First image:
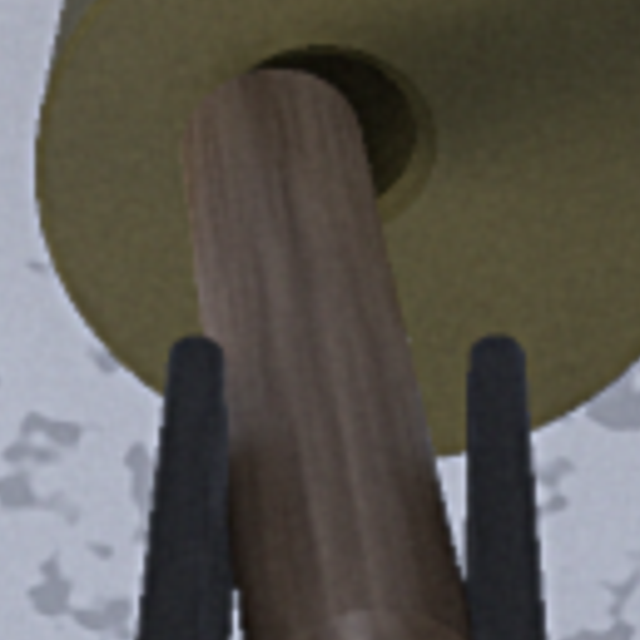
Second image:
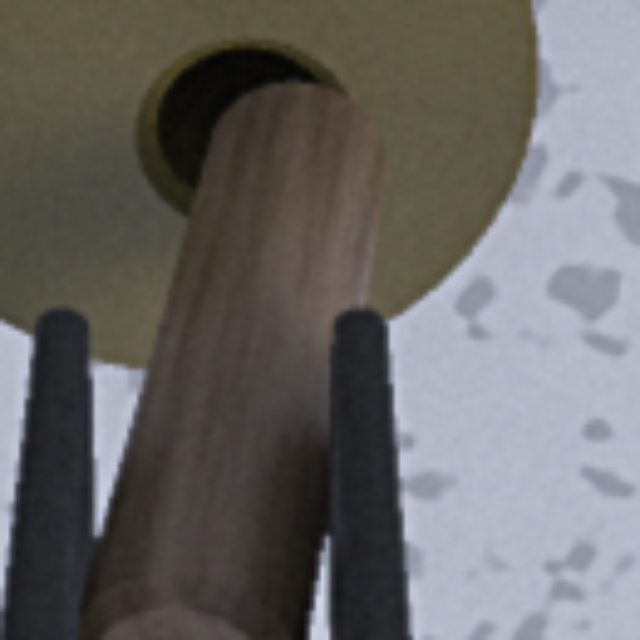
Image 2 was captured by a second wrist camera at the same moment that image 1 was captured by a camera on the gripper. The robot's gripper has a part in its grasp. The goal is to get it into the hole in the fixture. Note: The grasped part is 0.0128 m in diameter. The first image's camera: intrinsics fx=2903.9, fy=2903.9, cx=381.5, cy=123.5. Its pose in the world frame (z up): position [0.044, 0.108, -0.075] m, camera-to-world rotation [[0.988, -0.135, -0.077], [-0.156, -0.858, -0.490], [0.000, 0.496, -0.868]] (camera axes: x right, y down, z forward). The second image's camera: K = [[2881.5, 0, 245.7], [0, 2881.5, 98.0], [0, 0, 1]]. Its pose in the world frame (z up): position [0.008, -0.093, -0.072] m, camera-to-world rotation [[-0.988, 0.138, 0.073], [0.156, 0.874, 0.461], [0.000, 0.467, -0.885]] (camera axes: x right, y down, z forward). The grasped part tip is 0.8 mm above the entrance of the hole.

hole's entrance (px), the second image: (246, 137)
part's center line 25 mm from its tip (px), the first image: (304, 338)
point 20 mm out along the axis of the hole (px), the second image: (246, 282)
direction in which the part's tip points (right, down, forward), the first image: [-0.12, -0.50, 0.86]
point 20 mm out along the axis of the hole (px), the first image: (319, 297)
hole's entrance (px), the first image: (324, 144)
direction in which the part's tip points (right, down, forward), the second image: [0.12, -0.45, 0.88]

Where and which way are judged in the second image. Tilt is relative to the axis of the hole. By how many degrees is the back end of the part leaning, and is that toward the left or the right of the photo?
7°, toward the left.

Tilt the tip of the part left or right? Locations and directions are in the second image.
Left

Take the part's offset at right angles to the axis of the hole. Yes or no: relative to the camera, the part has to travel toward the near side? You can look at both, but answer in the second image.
Yes

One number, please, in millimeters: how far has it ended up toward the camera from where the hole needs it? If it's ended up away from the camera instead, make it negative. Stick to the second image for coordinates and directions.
-1.0 mm
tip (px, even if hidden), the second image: (299, 153)
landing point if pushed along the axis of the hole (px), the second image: (299, 148)
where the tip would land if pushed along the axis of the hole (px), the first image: (270, 133)
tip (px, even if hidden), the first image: (270, 138)
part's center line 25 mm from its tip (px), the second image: (259, 335)

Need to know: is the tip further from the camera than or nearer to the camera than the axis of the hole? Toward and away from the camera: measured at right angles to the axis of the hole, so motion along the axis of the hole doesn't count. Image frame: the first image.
nearer

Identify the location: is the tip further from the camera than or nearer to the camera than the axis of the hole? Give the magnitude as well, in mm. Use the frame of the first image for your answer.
0.7 mm nearer
